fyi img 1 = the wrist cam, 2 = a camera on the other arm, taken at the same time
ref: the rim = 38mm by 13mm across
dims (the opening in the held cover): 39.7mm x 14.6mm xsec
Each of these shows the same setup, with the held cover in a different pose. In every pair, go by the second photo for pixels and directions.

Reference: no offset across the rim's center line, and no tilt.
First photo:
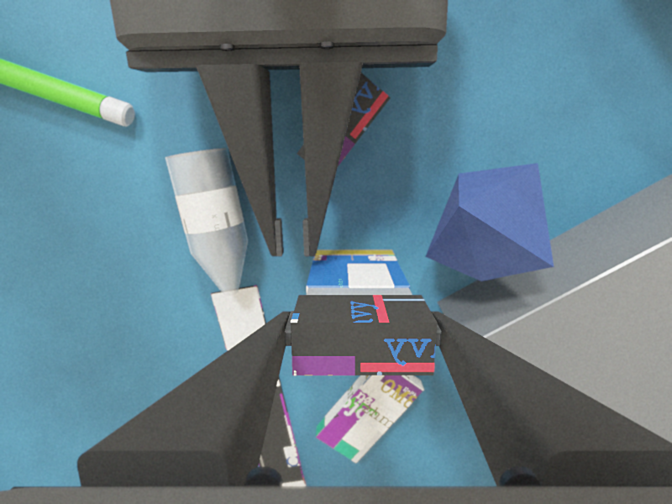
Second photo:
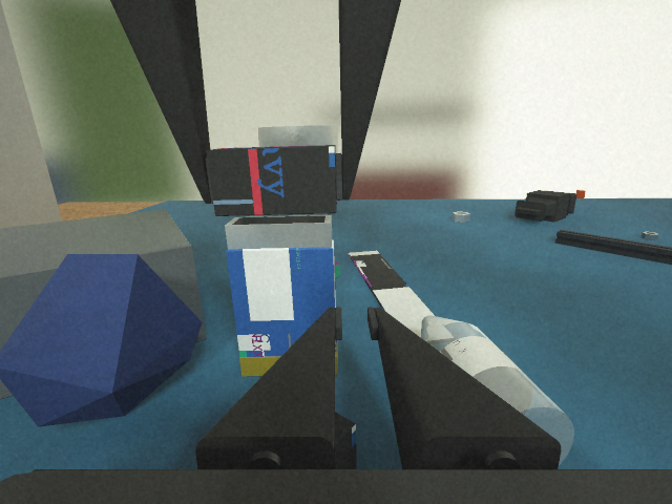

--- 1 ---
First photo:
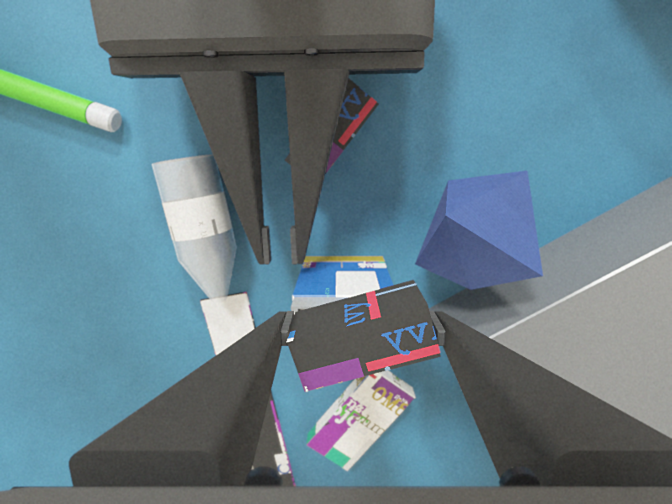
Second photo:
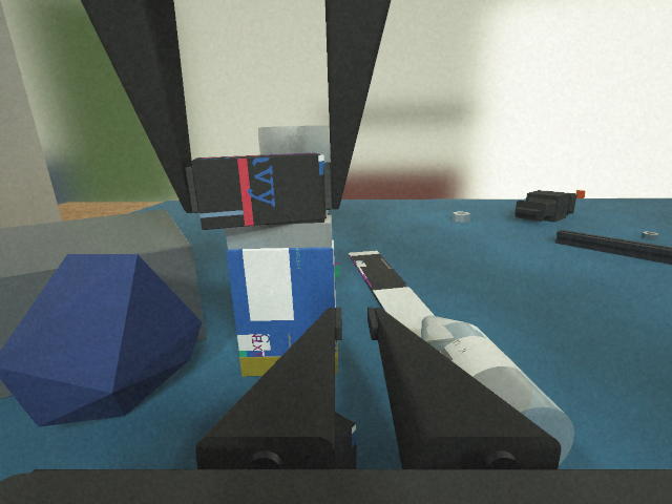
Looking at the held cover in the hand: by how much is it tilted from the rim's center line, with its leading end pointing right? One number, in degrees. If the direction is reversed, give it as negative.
0
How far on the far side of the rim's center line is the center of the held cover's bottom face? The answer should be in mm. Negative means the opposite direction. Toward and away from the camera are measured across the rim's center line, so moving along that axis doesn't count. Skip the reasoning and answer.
-1.6
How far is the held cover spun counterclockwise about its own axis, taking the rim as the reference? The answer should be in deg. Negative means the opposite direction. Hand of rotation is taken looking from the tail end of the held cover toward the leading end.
16
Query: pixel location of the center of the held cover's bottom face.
[264, 219]
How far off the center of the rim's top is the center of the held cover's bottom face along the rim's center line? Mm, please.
1.1 mm

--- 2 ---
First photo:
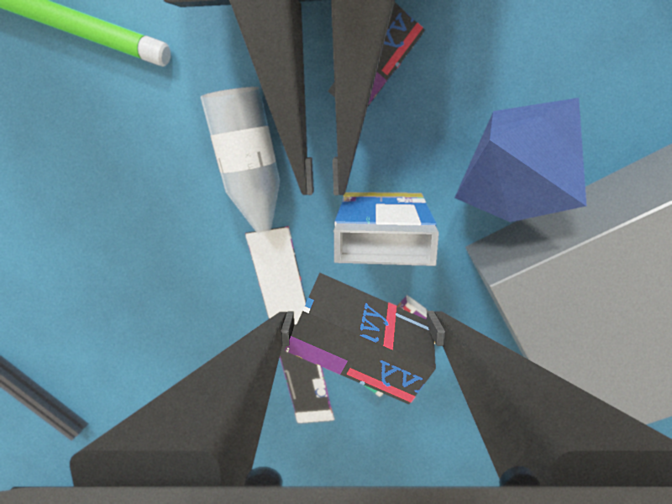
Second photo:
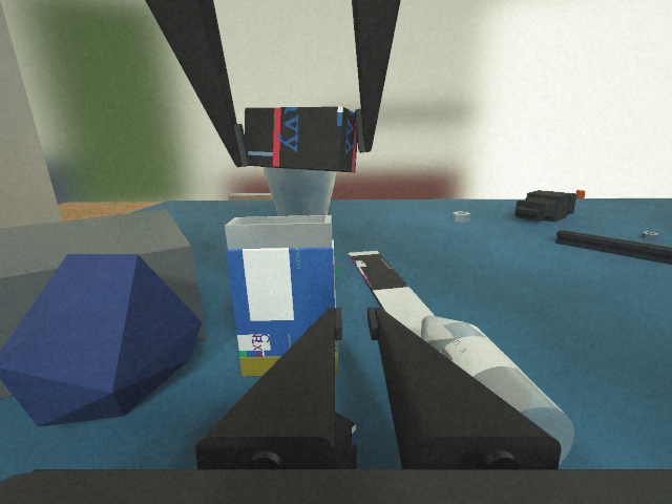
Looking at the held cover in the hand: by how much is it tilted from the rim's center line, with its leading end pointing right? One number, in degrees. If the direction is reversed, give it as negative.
-6
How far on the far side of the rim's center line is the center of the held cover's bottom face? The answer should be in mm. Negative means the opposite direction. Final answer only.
18.1
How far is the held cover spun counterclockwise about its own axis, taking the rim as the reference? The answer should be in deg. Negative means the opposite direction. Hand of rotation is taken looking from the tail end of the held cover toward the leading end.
-23
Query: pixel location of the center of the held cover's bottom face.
[299, 169]
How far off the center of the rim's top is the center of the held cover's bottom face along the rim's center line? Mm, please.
16.7 mm

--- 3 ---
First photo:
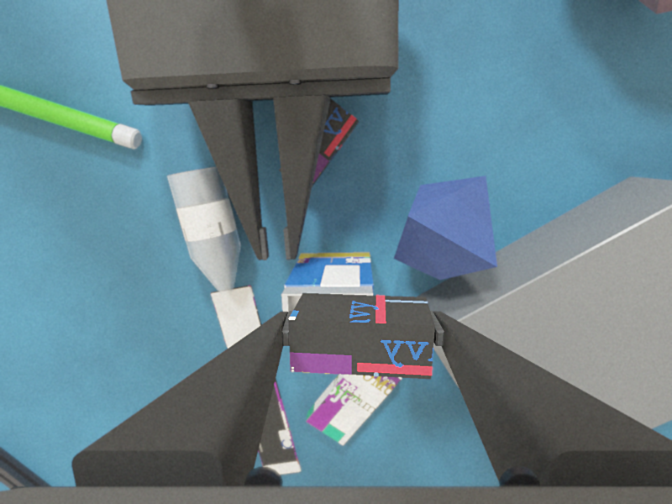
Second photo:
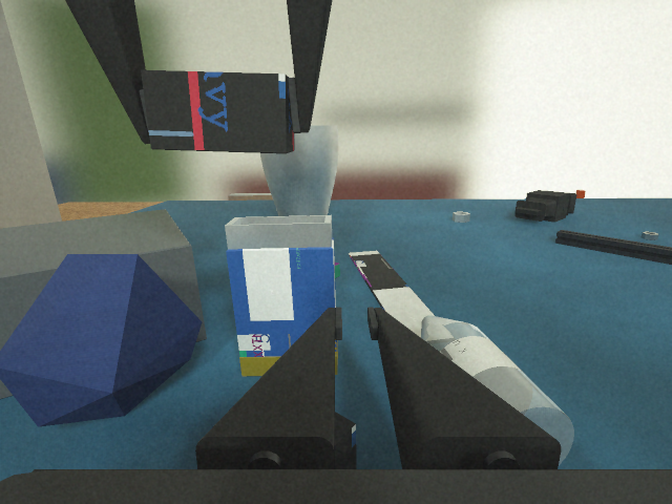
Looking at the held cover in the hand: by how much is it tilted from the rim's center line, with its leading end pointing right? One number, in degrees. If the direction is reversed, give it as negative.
-3
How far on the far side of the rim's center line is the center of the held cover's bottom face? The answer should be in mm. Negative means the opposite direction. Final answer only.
-3.7
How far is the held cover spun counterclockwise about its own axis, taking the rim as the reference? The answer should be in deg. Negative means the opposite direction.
-1
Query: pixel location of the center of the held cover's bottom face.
[227, 150]
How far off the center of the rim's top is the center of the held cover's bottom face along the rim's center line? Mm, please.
25.9 mm
